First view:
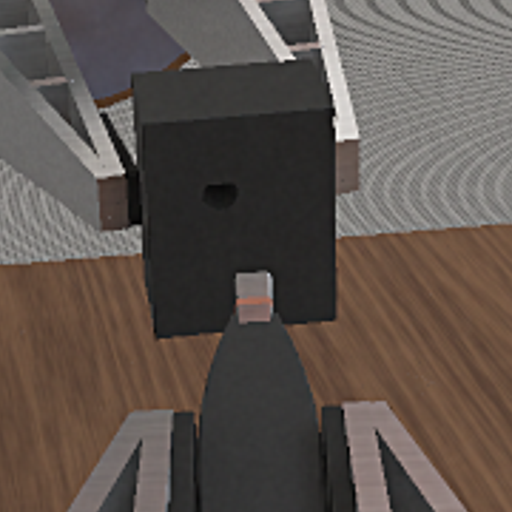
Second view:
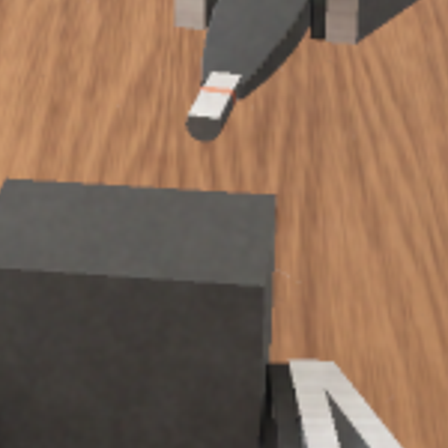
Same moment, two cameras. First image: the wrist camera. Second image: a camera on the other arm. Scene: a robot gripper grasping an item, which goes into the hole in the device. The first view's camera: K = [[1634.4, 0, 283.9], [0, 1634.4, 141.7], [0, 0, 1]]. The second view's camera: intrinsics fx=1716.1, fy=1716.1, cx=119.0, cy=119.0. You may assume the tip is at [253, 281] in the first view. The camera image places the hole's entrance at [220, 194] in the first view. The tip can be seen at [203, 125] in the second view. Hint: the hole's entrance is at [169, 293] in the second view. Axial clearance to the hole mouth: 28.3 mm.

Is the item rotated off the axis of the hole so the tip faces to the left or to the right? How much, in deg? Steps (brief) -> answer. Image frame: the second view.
Tip at [203, 125]
30 mm back along its center line: [261, 16]
If it were straight, that would be at [228, 23]
The difference has a component of 30.6 px to the right
At about 8.61 px/mm, that's 30.6 / 8.61 = 3.6 mm
Its rear end leans asin(3.6 / 30) = 7° that way, so its tip points to the left
Final answer: 7° left

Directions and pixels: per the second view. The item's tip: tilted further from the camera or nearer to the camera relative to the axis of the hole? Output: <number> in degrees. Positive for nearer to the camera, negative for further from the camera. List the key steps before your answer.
Tip at [203, 125]
30 mm back along its center line: [261, 16]
If it were straight, that would be at [228, 23]
The difference has a component of 15.8 px nearer to the camera
At about 8.08 px/mm, that's 15.8 / 8.08 = 2.0 mm
Its rear end leans asin(2.0 / 30) = 4° that way, so its tip points further from the camera
Final answer: -4

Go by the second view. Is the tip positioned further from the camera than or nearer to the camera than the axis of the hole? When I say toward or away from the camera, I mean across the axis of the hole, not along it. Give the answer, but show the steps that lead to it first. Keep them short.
The second view: tip at [203, 125], hole at [169, 293]
The first view: tip at [253, 281], hole at [220, 194]
Let g be the gap along the axis, d the offset away from the second view's camera, and s the offset to the right in the second view
s ≈ -0.6 mm
In the second view it looks 17.2 mm out along the axis: 0.5 g - 0.87 d = 17.2
In the first view it looks 9.7 mm out along the axis: 0.45 g + 0.89 d - 0.02 s = 9.7
Solving: g = 28.4 mm, d = -3.5 mm
Final answer: nearer

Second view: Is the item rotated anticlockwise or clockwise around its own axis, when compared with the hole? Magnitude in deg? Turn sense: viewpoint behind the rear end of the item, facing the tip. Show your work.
Across its tip, its midline runs from [185, 123] to [221, 127]
Matched to the hole, that would run from [185, 123] to [221, 127]
So it's rolled about 0°
Final answer: 0°
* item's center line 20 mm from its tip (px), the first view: [256, 379]
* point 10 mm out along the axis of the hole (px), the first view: [231, 232]
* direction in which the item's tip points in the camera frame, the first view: [-0.03, -0.38, 0.93]
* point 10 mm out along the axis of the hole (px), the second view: [182, 240]
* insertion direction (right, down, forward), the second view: [-0.14, 0.39, -0.91]
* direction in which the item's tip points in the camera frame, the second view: [-0.27, 0.42, -0.87]
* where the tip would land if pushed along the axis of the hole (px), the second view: [171, 256]
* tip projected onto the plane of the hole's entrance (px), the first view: [218, 166]
